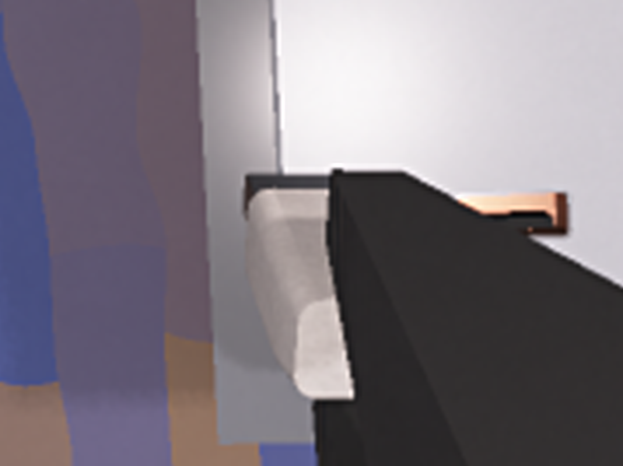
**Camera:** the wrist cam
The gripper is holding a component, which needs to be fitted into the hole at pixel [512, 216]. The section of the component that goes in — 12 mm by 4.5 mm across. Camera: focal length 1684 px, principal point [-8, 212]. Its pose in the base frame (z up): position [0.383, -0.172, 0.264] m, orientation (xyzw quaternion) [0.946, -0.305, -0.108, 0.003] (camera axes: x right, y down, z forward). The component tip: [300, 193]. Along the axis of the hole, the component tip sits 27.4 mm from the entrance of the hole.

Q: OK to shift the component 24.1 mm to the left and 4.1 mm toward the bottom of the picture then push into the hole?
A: Not yet. That move goes the wrong way. Tilt the component's tail end 10.7 degrees to the left and 16.6 degrees toward the top of the picture, pivoting on its leading end. Roll it 5.2 degrees anticlockwise, as seen from its tail end. Shift the component 24.1 mm to the right and 4.1 mm toward the bottom of the picture. Then guide it straight in.
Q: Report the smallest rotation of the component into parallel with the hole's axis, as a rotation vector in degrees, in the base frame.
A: [-20, 1, 0]
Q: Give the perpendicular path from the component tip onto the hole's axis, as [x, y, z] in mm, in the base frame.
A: [17.1, -17.5, 0.0]
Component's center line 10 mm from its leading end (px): [316, 227]
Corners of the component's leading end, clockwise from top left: [244, 172], [359, 173], [355, 213], [242, 213]
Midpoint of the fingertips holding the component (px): [352, 284]
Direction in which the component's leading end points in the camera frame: [0.01, -0.35, 0.93]
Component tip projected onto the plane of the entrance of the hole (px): [305, 179]
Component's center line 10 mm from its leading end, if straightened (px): [298, 199]
